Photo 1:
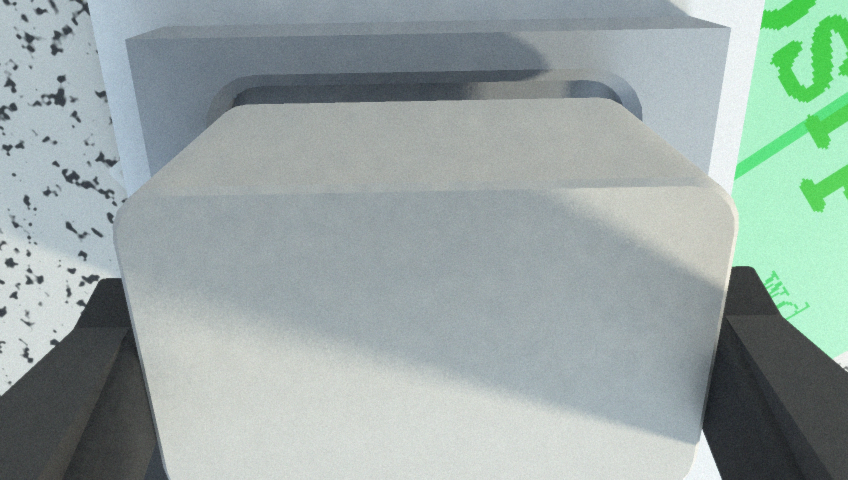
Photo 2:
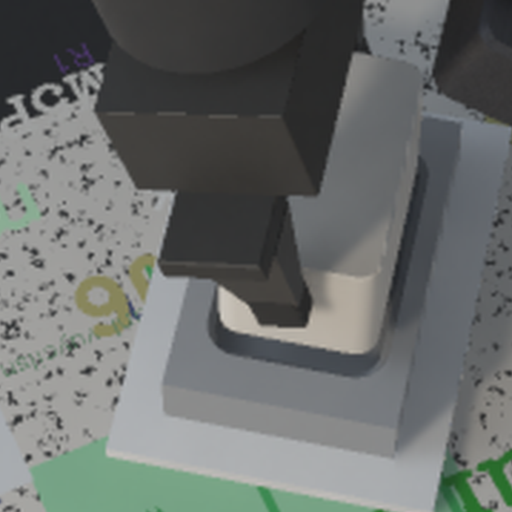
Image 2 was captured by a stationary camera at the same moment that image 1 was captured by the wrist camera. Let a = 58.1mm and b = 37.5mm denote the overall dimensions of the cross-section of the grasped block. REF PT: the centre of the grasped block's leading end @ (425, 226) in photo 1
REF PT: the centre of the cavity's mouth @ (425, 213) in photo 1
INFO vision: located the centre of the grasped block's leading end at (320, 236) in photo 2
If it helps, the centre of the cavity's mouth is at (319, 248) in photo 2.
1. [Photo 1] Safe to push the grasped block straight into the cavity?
Yes. It's lined up and straight, so guide it straight in.
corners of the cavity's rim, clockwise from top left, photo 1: (214, 89), (633, 81), (608, 320), (248, 326)
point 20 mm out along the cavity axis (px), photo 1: (426, 271)
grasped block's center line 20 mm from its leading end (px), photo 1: (426, 290)
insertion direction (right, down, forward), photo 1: [0.00, -0.40, 0.92]
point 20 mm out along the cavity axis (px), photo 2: (320, 204)
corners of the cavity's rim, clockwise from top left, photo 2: (264, 128), (424, 157), (376, 374), (210, 343)
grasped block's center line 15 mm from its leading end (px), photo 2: (320, 203)
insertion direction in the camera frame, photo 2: [0.00, 0.42, 0.91]
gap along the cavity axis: 5.5 mm
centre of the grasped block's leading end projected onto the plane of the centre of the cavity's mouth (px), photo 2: (319, 248)
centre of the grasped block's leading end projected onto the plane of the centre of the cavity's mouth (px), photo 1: (425, 213)
